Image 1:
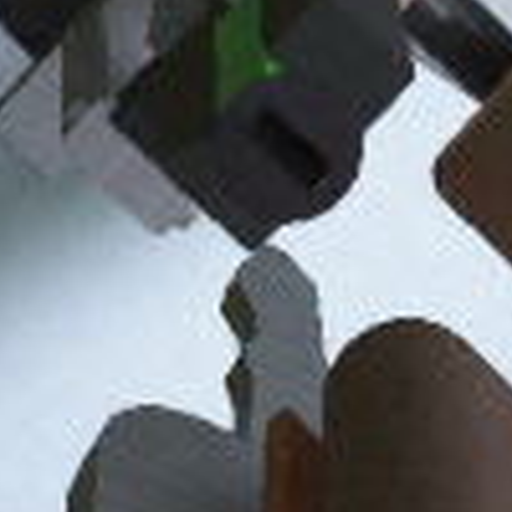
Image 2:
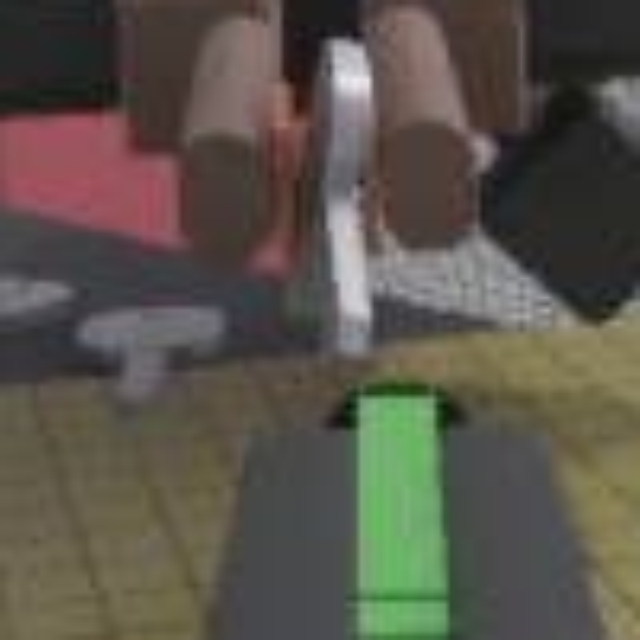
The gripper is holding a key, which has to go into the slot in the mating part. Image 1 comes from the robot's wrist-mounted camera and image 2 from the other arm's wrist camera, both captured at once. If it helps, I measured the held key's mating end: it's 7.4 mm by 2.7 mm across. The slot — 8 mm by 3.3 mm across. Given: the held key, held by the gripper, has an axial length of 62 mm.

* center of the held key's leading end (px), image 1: x=266, y=260
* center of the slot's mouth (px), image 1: x=287, y=148
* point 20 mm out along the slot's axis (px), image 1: x=298, y=223
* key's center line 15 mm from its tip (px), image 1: x=272, y=350
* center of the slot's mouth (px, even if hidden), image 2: x=397, y=455
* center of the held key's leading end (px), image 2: x=350, y=365
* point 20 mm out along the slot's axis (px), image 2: x=394, y=364
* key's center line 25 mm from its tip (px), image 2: x=336, y=258
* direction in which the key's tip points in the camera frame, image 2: [0.10, 0.33, -0.94]
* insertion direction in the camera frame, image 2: [0.03, 0.28, -0.96]
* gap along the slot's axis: 19.2 mm
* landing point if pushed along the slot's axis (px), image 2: x=348, y=452
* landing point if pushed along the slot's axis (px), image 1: x=259, y=184

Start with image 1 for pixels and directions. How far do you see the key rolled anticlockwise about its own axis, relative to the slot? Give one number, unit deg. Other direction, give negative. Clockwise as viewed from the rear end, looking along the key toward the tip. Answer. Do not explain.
+12.3

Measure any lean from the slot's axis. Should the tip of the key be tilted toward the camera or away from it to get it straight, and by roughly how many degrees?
Away from the camera, 5.0°

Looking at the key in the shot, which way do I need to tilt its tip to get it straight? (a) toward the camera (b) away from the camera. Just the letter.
b

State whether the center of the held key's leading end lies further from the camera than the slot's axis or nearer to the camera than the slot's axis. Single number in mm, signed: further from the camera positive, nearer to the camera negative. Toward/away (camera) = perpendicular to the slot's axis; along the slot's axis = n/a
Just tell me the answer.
+2.8

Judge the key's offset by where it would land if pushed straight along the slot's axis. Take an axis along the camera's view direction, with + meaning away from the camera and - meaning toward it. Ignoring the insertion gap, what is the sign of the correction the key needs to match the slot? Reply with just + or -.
-

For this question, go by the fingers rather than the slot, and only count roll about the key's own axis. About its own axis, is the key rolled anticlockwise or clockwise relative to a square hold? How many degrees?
14.4° anticlockwise

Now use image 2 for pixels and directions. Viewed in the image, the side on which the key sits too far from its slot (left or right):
Left

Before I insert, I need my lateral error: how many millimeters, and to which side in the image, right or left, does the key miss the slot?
4.0 mm, left
